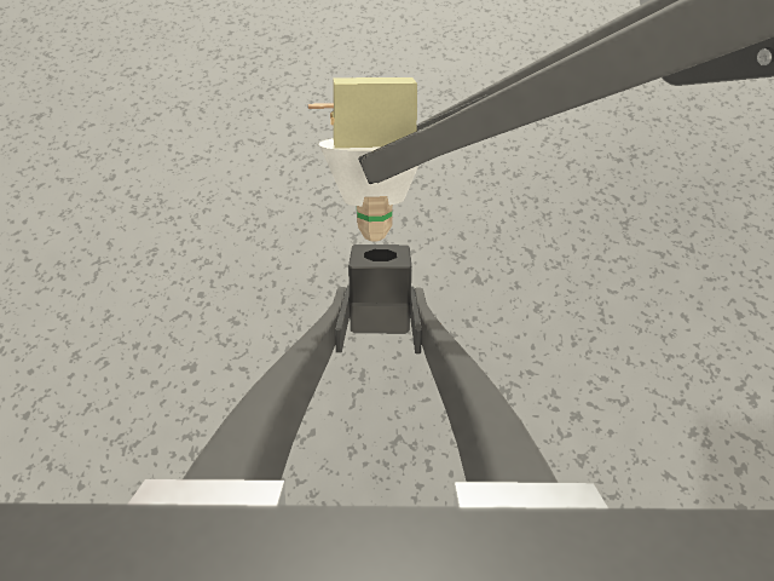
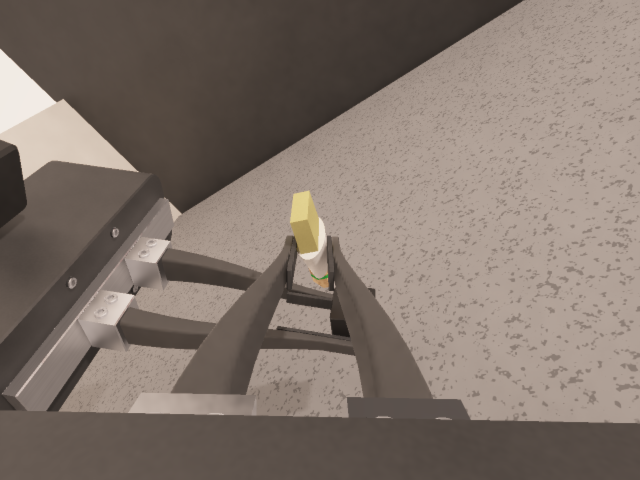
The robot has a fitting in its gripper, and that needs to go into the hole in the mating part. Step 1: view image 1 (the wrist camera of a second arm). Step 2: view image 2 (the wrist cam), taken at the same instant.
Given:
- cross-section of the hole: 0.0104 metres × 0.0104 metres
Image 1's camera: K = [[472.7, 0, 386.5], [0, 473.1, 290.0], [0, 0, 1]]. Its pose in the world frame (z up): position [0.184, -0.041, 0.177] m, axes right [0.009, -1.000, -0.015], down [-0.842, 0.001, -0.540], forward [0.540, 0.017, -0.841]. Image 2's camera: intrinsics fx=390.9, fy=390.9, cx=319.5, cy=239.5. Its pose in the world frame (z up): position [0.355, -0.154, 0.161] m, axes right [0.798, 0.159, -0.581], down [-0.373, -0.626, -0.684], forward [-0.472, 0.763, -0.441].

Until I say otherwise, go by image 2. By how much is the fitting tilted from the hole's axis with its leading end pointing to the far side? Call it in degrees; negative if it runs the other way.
-1
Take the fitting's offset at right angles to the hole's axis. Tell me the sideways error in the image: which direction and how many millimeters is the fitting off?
Left, 11.0 mm
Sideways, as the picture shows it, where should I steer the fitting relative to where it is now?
Further right
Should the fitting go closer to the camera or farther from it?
Closer
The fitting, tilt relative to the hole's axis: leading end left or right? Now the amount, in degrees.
right, 9°
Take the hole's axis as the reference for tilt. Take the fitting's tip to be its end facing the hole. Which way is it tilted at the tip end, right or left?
right
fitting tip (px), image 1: (374, 236)
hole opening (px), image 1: (380, 255)
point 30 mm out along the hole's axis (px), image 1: (381, 158)
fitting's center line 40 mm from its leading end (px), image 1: (374, 87)
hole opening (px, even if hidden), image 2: (353, 302)
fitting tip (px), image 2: (326, 282)
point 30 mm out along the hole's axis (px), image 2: (350, 252)
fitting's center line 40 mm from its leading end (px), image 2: (301, 209)
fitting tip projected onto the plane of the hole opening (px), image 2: (328, 298)
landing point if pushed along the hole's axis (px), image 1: (374, 269)
